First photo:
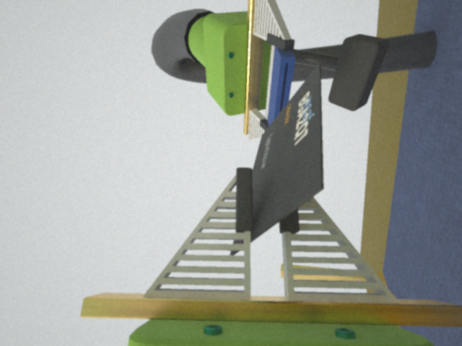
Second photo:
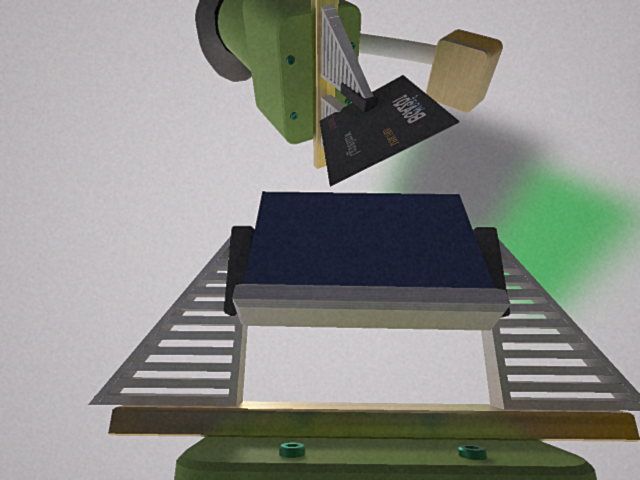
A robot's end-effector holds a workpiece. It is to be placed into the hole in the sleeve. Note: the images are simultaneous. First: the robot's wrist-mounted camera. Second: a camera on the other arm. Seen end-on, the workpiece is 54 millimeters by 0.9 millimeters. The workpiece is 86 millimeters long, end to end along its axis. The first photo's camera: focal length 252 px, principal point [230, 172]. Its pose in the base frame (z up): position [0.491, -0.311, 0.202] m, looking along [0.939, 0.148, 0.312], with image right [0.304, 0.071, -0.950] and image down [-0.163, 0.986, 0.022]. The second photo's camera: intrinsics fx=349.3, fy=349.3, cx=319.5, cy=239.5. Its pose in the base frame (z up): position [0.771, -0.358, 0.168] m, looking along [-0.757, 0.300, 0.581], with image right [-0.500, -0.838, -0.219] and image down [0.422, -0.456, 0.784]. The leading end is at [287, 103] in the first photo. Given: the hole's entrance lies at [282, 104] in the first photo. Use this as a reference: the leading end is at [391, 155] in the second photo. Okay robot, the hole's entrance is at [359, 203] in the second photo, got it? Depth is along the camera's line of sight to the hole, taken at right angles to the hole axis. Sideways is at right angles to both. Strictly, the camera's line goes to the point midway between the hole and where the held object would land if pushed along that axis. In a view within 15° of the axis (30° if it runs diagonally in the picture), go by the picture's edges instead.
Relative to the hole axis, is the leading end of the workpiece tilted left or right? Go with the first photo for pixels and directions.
Right
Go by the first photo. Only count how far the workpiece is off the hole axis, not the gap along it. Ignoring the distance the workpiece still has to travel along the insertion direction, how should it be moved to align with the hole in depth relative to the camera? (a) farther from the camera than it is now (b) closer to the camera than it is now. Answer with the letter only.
a
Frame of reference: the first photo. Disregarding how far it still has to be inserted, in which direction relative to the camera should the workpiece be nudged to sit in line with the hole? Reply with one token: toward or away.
away
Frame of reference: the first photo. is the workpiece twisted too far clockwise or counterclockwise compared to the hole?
clockwise
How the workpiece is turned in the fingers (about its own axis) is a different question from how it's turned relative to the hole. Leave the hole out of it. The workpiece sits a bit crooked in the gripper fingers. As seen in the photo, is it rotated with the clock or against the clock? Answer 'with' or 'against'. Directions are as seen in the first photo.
with
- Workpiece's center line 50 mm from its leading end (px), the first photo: [277, 160]
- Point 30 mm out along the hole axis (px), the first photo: [288, 125]
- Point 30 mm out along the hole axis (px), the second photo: [355, 150]
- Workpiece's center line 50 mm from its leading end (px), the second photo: [370, 117]
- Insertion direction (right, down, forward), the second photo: [-0.02, 0.74, -0.67]
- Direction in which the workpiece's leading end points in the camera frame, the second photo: [0.05, 0.58, -0.81]
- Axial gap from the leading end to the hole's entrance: 31 mm
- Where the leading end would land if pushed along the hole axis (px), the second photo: [402, 210]
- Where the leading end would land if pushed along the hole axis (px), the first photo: [280, 83]
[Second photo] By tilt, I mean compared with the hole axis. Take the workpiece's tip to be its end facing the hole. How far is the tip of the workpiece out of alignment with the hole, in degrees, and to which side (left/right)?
7 degrees, right
